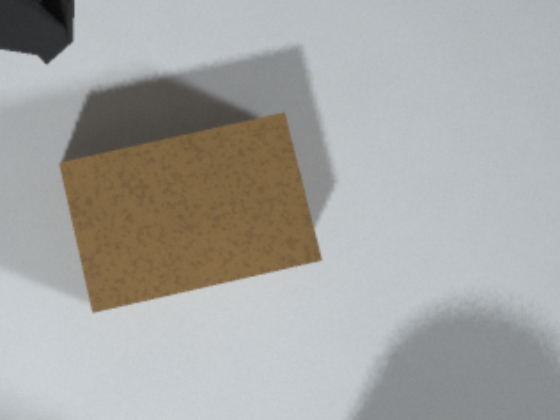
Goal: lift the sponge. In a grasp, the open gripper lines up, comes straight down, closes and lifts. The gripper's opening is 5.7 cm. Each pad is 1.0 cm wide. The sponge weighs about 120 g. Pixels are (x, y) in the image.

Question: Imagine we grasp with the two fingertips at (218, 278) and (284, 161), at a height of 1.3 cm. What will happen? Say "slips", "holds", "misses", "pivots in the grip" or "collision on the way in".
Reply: collision on the way in
